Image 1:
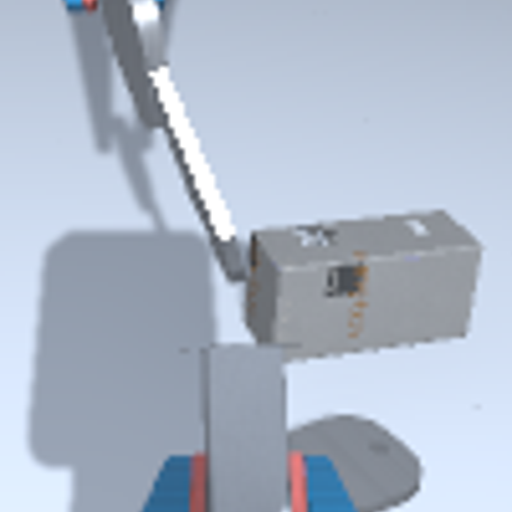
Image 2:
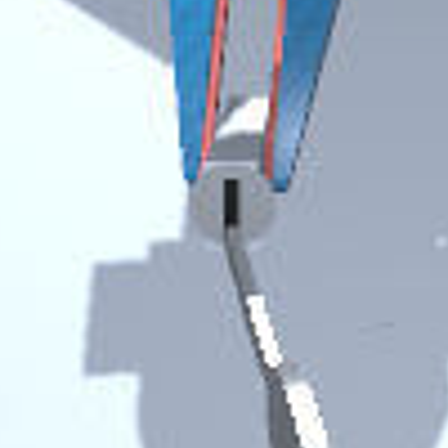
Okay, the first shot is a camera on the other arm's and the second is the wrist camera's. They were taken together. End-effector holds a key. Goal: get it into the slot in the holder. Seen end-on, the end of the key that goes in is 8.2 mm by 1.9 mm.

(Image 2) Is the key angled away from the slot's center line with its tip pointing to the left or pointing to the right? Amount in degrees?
Left, 22°
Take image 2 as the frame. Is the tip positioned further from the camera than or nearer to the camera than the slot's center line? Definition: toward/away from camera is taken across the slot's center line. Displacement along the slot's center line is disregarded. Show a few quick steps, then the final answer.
Image 2: tip at [228, 232], slot at [232, 205]
Image 1: tip at [237, 277], slot at [240, 346]
Let g be the gap along the axis, d the offset away from image 2's camera, and s the offset to the right in image 2
s ≈ 0.4 mm
In image 2 it looks 4.3 mm out along the axis: 0.28 g + 0.96 d = 4.3
In image 1 it looks 8.1 mm out along the axis: 1.0 g + 0.01 d = 8.1
Solving: g = 8.1 mm, d = 2.1 mm
So: Further
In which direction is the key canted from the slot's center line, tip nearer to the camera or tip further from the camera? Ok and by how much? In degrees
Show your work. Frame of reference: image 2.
Tip at [228, 232]
30 mm back along its center line: [276, 389]
If it were straight, that would be at [212, 301]
The difference has a component of 87.8 px further from the camera
At about 6.89 px/mm, that's 87.8 / 6.89 = 12.7 mm
Its tail end leans asin(12.7 / 30) = 25° that way, so its tip points nearer to the camera
So: Nearer, 25°
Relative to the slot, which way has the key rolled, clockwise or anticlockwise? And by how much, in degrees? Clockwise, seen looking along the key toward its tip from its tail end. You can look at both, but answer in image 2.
Anticlockwise, 1°
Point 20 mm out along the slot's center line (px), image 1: [233, 174]
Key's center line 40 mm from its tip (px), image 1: [138, 41]
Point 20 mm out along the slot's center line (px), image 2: [223, 243]
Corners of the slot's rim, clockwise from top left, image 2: [223, 178], [239, 178], [240, 231], [225, 231]
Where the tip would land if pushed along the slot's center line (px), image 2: [231, 217]
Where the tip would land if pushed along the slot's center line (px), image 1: [240, 346]
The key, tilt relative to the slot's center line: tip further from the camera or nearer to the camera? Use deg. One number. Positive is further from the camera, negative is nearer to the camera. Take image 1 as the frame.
-31
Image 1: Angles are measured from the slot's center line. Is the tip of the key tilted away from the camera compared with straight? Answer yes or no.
no
